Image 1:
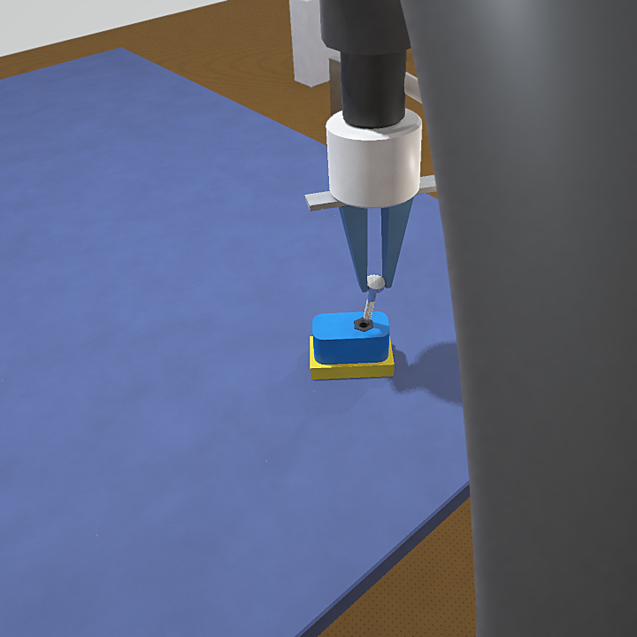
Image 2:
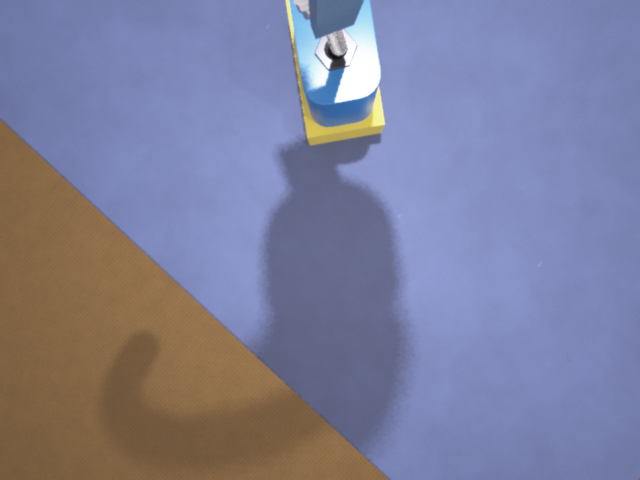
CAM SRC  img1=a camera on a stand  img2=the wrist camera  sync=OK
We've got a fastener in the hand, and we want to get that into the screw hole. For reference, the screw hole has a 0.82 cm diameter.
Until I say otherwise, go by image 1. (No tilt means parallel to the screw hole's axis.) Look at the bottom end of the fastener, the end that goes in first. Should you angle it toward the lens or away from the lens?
toward

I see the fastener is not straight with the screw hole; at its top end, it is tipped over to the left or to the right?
It is tipped to the right.

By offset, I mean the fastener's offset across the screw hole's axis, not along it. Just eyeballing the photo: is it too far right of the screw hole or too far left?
It's too far right.

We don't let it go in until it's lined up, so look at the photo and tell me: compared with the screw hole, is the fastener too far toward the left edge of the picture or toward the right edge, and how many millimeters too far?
Toward the right edge, 3.6 mm
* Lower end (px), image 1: [367, 316]
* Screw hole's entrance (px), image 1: [363, 323]
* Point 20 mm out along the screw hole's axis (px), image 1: [363, 308]
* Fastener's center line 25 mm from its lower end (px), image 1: [371, 300]
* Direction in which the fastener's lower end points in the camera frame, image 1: [-0.09, 0.66, 0.75]
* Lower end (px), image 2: [339, 46]
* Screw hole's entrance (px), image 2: [335, 48]
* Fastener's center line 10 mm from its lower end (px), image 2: [336, 37]
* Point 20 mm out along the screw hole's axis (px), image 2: [334, 22]
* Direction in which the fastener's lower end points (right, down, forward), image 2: [0.19, -0.18, 0.97]
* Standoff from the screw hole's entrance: 0.0079 m
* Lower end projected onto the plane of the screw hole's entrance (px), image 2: [339, 55]
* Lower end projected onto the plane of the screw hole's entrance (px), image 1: [367, 322]

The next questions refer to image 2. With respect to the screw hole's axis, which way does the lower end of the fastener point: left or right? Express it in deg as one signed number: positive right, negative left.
6.9

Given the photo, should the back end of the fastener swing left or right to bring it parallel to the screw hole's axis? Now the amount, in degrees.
6.9° right
